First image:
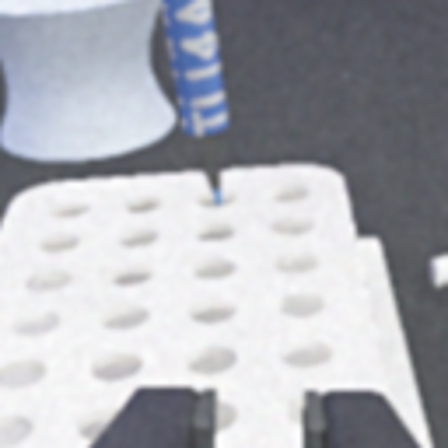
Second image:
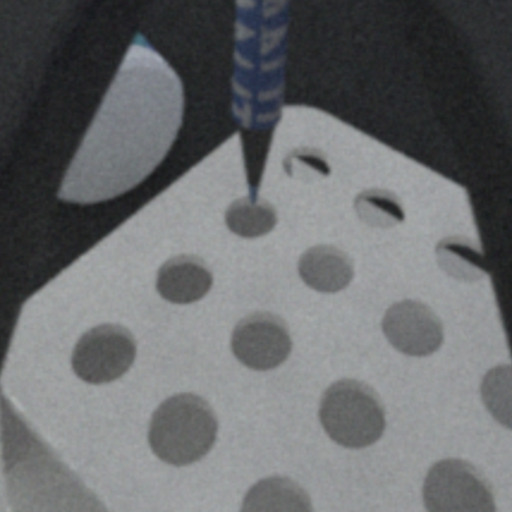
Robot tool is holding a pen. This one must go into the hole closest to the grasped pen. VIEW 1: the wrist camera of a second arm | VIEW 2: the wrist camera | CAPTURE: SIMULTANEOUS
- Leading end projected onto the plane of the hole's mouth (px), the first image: (233, 355)
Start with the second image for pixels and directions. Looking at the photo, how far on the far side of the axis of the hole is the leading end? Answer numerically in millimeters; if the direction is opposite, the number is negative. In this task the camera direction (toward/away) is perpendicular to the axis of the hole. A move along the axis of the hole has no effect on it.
-5
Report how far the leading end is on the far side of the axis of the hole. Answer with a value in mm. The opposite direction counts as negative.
-5
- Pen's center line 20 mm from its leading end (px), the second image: (257, 110)
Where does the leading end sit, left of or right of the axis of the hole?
Left
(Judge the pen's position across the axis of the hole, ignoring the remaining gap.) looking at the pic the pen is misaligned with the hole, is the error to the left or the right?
to the left
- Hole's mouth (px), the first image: (211, 360)
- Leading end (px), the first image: (219, 208)
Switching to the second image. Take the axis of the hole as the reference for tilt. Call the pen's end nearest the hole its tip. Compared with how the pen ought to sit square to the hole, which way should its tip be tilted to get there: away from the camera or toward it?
Away from the camera
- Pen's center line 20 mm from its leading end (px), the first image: (205, 122)
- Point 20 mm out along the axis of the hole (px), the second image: (263, 261)
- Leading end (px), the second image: (252, 203)
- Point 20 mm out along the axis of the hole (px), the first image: (202, 287)
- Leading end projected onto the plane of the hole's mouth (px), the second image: (249, 363)
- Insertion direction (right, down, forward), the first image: [0.06, 0.84, 0.54]
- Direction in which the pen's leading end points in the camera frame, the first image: [0.12, 0.83, 0.55]
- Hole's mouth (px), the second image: (261, 339)
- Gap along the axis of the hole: 39 mm
